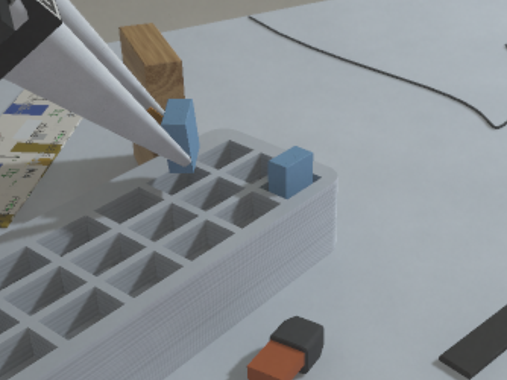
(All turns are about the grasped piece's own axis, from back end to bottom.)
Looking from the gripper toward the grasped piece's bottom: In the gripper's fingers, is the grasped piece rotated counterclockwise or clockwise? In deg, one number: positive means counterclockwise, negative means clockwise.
-24

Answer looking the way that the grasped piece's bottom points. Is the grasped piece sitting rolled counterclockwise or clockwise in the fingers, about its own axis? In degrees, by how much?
clockwise, 24°

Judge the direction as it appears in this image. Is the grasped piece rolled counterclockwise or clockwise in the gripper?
clockwise

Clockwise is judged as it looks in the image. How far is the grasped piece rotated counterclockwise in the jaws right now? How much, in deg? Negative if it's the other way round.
-24
